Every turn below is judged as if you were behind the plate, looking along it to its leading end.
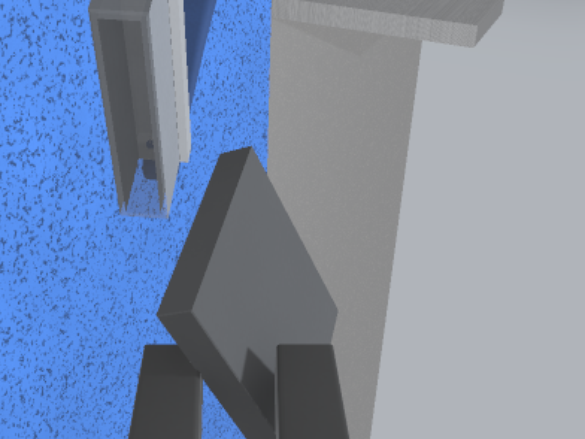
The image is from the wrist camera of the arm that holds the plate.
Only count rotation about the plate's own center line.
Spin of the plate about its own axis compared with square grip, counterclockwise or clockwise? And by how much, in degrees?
Counterclockwise, 26°
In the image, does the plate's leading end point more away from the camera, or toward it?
Away
